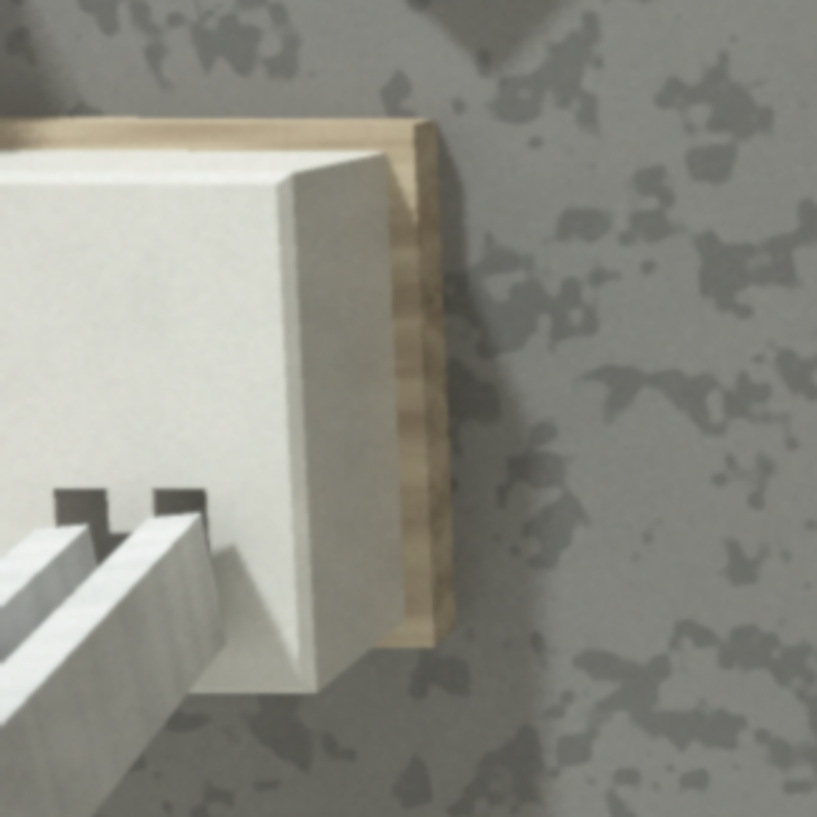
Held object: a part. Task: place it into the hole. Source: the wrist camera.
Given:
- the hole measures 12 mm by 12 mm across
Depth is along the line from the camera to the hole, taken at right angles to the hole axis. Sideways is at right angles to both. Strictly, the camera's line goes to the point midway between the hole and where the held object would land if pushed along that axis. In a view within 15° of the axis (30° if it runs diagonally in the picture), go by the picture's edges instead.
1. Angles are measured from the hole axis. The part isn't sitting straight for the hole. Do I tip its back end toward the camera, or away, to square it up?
Away
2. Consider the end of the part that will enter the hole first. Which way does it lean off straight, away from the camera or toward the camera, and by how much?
Away from the camera, 5°
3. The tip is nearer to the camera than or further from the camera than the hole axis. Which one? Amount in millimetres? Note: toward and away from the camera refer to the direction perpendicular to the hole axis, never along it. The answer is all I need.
0.6 mm nearer
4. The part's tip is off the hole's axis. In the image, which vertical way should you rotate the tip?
Down
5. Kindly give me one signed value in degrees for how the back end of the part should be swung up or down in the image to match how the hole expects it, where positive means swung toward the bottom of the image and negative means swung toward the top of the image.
-13°
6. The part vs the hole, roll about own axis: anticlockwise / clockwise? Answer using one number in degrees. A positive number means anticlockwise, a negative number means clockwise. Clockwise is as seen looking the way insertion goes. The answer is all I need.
2
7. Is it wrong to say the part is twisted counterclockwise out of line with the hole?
No
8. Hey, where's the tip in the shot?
(132, 587)
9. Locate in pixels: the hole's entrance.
(134, 562)
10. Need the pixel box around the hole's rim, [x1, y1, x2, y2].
[54, 488, 213, 636]
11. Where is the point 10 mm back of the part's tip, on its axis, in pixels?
(58, 666)
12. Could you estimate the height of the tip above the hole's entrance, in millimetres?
2.1
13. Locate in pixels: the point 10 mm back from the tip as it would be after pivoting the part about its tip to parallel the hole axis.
(28, 647)
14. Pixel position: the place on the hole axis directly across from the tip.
(114, 573)
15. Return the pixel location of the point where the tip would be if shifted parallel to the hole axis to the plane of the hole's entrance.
(151, 576)
